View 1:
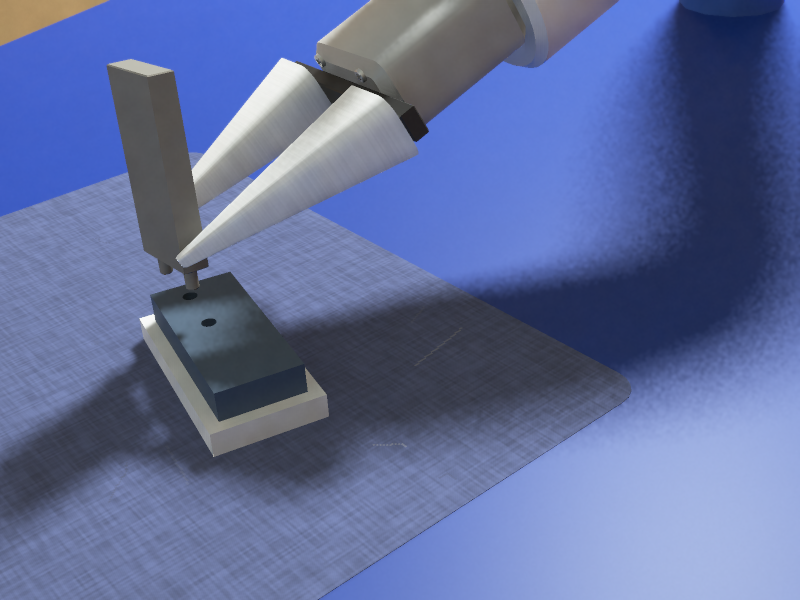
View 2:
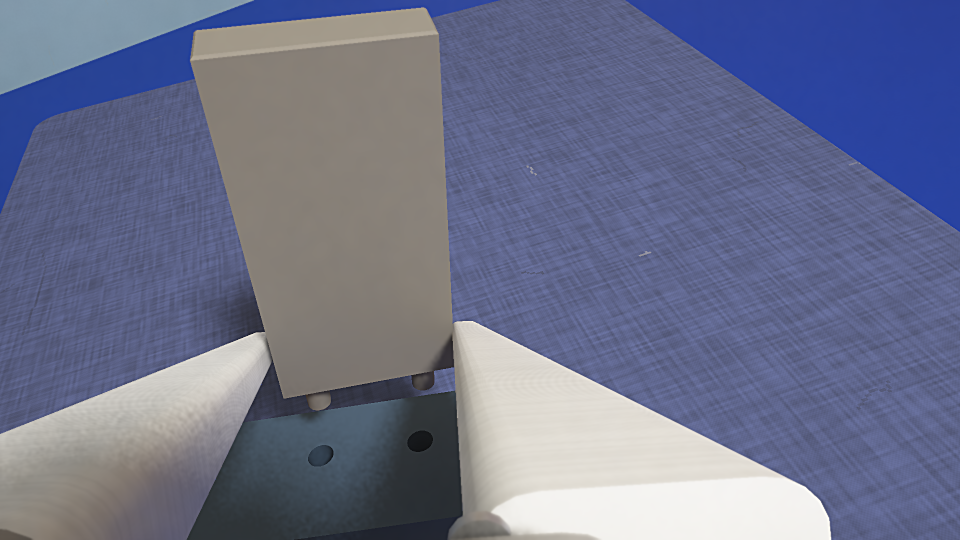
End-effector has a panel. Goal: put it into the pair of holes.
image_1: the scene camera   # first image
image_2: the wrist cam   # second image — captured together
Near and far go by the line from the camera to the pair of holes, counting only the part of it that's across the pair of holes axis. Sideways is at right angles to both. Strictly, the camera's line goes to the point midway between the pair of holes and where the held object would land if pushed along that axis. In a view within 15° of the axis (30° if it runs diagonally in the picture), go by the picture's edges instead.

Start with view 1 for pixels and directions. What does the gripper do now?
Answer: Tilt the panel's upper end 7.8° to the near side, pivoting on its lower end. Turn it 9.6° clockwise, as seen from its upper end. Shift the panel 4.7 mm right and 1.9 mm to the near side. Then push it straight in.
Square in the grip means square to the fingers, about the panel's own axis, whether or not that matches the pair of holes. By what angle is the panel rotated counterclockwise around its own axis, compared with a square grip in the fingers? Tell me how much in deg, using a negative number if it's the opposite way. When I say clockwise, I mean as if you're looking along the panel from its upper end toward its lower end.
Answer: 9.6
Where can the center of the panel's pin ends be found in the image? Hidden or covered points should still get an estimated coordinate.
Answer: (179, 280)
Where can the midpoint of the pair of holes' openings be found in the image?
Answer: (199, 309)
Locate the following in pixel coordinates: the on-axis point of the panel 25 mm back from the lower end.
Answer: (166, 210)
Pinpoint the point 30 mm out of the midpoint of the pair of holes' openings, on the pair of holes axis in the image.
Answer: (185, 231)
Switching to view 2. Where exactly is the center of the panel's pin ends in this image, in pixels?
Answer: (372, 393)
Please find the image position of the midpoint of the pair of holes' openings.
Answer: (370, 448)
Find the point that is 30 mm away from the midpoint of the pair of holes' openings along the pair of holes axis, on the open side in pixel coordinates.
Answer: (329, 342)
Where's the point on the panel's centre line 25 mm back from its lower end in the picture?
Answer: (357, 297)
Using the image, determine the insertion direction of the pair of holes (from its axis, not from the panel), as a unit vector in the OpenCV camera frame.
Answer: [0.15, 0.76, 0.63]
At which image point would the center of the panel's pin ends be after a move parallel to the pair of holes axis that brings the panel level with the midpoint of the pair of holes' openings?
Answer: (385, 429)
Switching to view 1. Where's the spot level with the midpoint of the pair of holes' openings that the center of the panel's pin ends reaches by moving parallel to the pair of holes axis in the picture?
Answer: (184, 308)
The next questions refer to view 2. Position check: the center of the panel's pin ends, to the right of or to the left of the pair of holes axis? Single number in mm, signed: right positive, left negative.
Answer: 4.1
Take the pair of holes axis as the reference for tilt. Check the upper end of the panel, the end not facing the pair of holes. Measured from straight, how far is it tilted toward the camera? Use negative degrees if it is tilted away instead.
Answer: 3.7°
